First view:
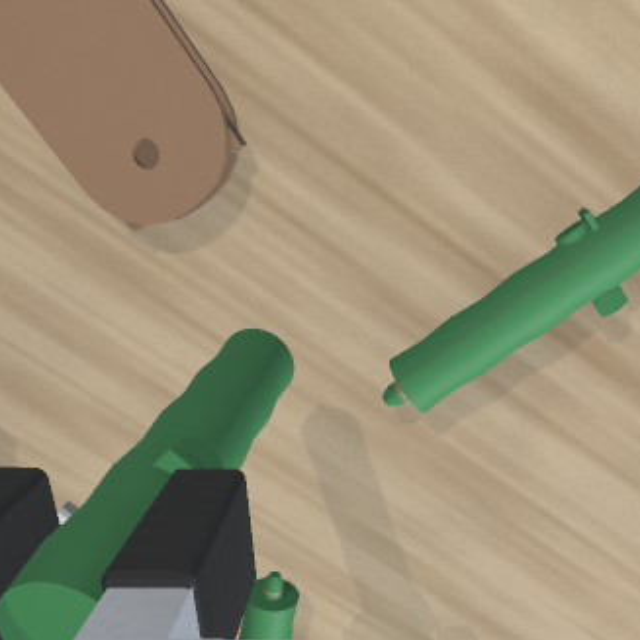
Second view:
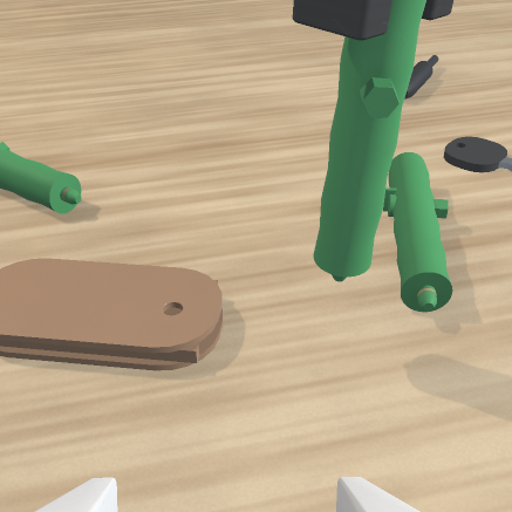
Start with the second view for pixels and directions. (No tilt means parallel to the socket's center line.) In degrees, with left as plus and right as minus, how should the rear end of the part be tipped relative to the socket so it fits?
+4°

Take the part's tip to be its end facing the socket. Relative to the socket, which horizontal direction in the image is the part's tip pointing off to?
Left

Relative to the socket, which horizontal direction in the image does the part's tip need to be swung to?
Right

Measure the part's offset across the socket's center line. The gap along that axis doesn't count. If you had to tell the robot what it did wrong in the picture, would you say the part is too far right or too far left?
I'd say it's too far right.

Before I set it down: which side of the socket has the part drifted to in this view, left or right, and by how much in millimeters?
Right, 43.4 millimeters

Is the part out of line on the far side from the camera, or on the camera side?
On the camera side, 6.4 mm.

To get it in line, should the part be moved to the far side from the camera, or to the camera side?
To the far side from the camera, 6.4 mm.

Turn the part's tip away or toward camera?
toward
